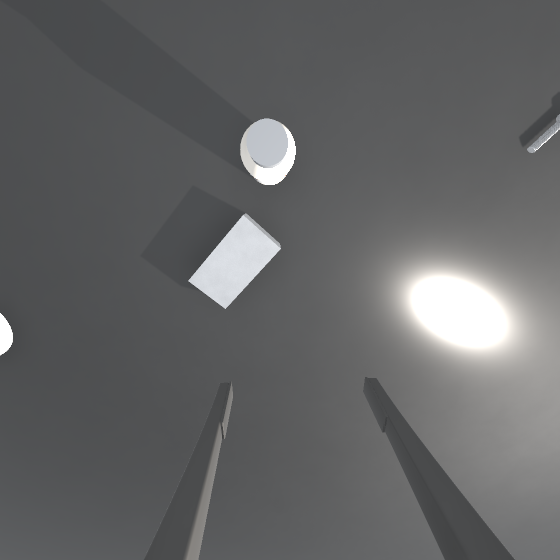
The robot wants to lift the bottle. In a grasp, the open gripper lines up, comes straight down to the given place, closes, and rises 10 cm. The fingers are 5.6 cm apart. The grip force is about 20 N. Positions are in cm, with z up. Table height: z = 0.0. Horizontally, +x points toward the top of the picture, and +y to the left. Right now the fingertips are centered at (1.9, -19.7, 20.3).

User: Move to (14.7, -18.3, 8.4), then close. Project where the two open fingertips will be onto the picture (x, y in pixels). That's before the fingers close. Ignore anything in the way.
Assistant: (227, 120) and (305, 120)

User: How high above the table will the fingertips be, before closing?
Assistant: 8.4 cm

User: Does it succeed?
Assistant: No

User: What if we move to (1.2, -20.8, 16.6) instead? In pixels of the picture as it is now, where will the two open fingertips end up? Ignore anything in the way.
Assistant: (262, 348) and (358, 345)

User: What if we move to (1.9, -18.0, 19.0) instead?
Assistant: (200, 368) and (318, 364)
